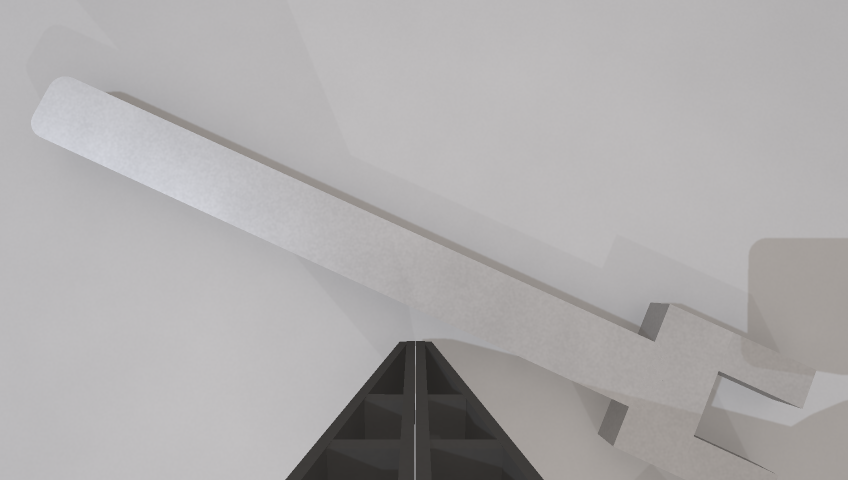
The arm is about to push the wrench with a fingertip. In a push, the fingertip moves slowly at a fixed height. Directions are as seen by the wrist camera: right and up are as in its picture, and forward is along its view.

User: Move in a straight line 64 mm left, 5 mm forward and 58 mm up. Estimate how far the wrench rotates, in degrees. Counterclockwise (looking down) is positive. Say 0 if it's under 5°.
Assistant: -9
